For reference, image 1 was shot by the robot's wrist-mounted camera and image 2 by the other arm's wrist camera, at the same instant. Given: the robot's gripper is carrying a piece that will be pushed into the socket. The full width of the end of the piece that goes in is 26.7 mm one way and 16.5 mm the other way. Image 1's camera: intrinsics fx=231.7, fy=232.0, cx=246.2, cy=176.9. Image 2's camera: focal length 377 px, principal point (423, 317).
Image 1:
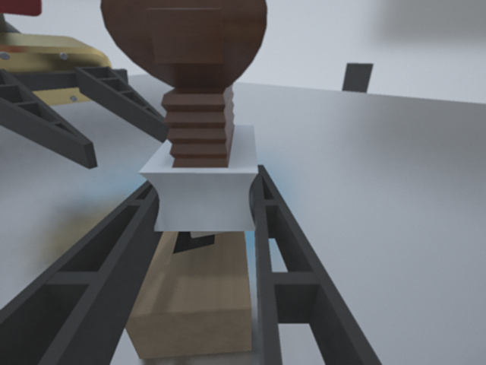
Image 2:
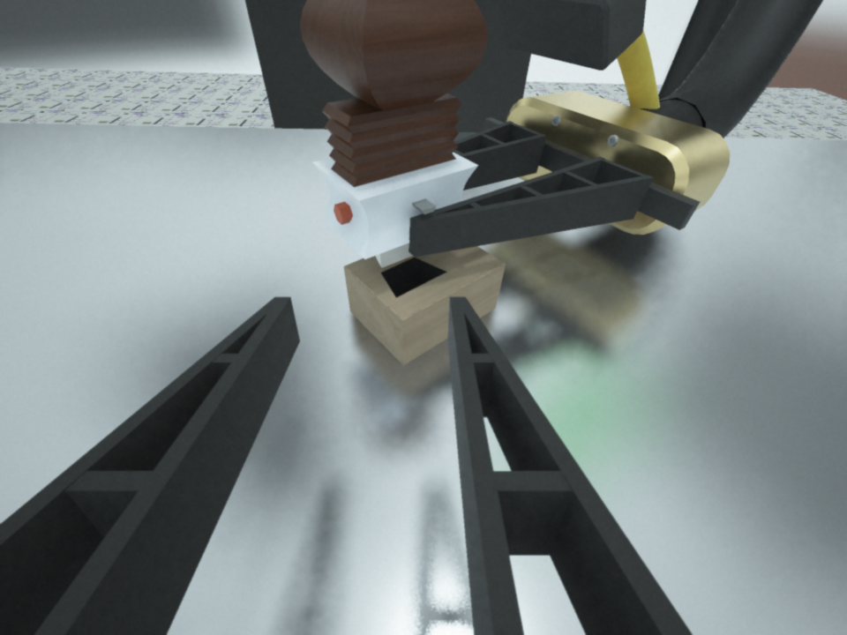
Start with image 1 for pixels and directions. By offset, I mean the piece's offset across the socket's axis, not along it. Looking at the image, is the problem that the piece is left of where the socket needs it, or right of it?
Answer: It's right of it.

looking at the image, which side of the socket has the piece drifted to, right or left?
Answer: right

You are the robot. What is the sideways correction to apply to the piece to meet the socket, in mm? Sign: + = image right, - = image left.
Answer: -9.1 mm

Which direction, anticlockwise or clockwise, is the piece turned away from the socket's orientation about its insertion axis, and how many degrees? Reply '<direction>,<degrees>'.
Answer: clockwise,4

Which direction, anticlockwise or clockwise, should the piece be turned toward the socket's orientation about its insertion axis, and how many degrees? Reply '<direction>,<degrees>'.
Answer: anticlockwise,4

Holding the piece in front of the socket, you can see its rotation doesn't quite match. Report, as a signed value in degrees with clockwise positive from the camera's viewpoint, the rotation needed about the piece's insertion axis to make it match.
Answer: -4 degrees

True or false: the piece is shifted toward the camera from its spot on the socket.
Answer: True
